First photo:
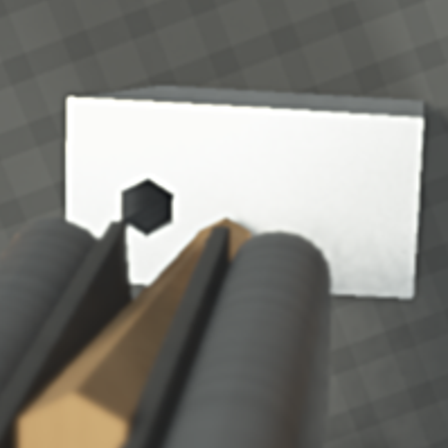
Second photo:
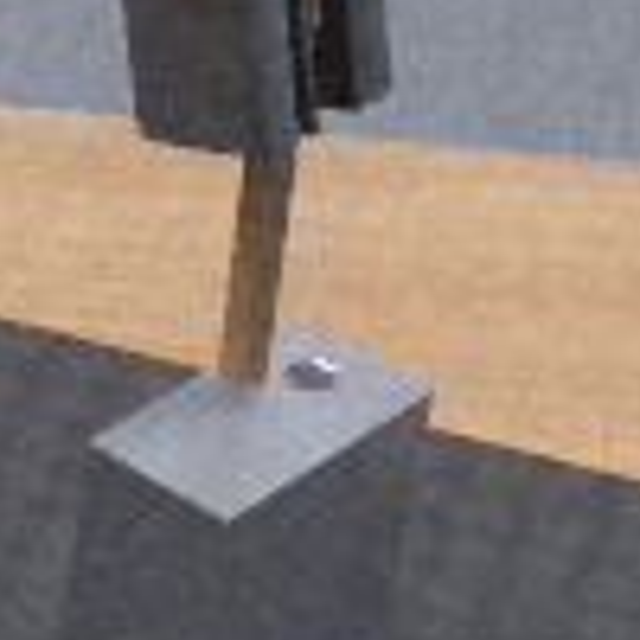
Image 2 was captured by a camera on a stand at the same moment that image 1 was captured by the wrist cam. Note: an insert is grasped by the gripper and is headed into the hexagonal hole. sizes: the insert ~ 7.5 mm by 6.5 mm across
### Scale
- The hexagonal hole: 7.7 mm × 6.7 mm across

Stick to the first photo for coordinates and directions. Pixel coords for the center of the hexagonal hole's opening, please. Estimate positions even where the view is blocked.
x=147, y=207
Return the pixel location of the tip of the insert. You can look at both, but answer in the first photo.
x=225, y=244
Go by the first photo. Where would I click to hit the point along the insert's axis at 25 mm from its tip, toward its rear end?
x=194, y=285
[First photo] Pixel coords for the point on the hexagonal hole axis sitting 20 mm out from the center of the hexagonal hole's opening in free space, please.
x=103, y=231
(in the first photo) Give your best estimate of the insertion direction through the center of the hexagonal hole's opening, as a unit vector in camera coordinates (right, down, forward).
[-0.02, -0.14, 0.99]
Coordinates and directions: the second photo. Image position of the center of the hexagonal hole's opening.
x=310, y=374
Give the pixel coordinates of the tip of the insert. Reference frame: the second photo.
x=242, y=373
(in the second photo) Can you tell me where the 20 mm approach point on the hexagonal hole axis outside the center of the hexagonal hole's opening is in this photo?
x=332, y=249
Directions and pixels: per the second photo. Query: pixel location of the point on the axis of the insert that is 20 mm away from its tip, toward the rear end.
x=259, y=248
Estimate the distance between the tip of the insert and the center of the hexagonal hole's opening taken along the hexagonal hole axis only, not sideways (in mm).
3.2
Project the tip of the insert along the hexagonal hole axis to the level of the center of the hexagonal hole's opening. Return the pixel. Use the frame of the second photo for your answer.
x=239, y=392
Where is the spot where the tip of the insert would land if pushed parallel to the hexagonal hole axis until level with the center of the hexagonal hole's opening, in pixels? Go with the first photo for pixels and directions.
x=229, y=240
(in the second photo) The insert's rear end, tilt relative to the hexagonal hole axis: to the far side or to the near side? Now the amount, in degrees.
2 degrees to the near side
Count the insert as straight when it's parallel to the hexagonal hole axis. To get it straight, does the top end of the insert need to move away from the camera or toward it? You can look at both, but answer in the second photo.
Away
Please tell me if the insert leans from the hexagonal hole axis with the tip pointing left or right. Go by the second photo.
Right
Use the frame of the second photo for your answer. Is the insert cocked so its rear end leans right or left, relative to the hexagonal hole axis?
Left
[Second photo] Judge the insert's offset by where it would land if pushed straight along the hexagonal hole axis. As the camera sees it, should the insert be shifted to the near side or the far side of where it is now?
the far side
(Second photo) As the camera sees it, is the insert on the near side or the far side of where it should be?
the near side
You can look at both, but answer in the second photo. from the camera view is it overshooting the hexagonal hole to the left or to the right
to the left
